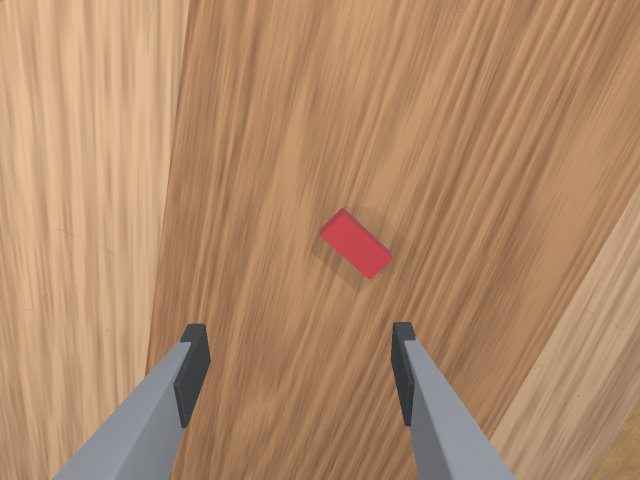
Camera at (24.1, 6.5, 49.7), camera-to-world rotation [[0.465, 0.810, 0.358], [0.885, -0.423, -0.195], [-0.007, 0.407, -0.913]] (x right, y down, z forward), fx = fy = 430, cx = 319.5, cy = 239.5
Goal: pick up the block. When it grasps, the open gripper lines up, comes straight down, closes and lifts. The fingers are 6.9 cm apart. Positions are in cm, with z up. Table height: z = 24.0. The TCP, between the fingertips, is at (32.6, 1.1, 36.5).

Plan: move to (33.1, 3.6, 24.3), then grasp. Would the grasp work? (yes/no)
no
